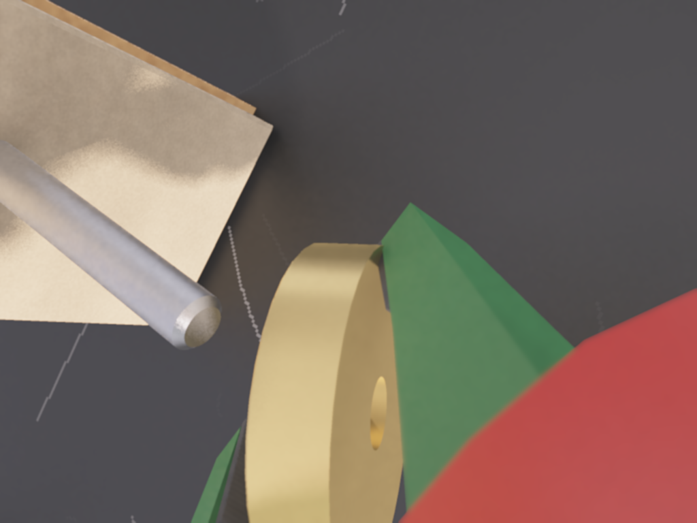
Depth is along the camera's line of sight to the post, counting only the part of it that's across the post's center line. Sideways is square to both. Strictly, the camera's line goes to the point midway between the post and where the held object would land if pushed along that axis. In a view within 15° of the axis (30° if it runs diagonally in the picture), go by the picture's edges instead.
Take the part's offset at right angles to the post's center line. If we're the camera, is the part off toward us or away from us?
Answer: away from us
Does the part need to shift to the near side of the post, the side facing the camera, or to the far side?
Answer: near
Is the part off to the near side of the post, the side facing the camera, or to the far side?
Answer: far
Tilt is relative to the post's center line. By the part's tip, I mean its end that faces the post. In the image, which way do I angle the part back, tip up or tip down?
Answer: Tip up
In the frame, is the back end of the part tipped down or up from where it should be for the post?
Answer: up
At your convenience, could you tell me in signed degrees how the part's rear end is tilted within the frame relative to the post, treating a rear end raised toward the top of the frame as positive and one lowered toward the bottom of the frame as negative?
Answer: +30°
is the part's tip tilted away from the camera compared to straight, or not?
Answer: no
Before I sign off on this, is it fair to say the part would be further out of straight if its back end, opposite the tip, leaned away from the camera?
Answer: Yes
